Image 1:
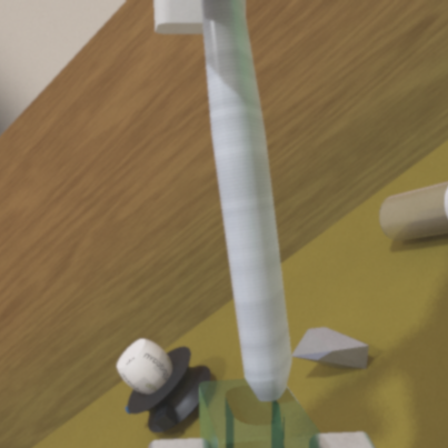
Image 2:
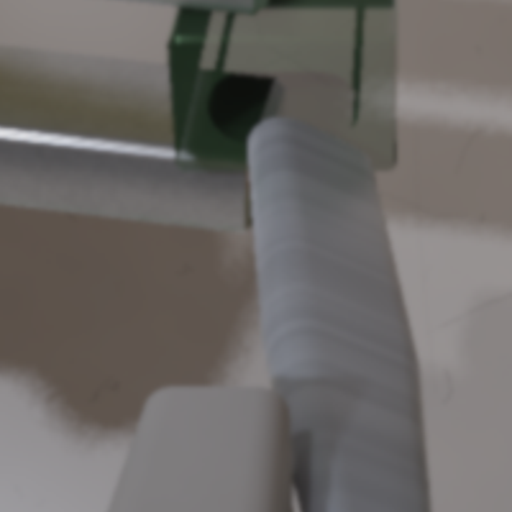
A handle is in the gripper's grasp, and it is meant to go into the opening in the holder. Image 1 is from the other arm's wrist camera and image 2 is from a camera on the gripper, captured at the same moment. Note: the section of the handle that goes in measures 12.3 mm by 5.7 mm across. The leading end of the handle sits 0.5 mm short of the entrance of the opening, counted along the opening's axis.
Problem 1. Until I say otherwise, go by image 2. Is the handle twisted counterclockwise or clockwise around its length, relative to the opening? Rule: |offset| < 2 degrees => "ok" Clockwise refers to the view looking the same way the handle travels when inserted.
clockwise
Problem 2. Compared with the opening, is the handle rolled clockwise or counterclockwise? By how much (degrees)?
clockwise, 28.6 degrees
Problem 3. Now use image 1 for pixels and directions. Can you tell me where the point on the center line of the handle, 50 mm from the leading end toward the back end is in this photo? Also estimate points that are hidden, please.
(229, 56)
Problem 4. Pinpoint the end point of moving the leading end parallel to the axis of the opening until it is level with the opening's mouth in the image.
(272, 396)
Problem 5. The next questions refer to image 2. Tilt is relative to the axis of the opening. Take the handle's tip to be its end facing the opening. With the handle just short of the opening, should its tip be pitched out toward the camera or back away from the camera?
Out toward the camera
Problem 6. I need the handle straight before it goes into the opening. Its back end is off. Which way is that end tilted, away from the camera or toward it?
Toward the camera.
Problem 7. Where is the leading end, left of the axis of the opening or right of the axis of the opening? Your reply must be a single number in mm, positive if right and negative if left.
+2.7
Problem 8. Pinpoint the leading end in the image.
(308, 143)
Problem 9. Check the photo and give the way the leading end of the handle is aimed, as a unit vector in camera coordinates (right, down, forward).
[-0.11, -0.38, 0.92]
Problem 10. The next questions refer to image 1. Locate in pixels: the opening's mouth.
(253, 404)
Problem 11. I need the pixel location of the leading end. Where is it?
(272, 393)
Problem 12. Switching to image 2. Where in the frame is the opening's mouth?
(283, 107)
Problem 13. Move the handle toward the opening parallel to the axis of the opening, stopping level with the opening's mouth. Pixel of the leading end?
(308, 140)
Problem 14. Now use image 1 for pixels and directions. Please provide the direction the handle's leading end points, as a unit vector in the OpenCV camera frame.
[0.15, 0.97, 0.19]
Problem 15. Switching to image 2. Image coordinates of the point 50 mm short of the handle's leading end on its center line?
(353, 433)
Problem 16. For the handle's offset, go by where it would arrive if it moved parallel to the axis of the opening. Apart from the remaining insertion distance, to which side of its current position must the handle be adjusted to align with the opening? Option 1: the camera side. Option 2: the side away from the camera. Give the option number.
1
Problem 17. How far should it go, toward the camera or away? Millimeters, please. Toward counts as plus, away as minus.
+3.2 mm
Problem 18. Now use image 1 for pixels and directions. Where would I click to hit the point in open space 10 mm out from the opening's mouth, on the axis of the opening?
(253, 342)
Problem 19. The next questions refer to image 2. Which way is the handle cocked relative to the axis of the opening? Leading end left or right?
left
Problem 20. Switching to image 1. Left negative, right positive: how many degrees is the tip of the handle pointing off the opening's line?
7.6°
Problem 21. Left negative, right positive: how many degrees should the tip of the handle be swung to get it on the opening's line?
-7.6°
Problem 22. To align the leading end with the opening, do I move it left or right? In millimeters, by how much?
left, 2.9 mm
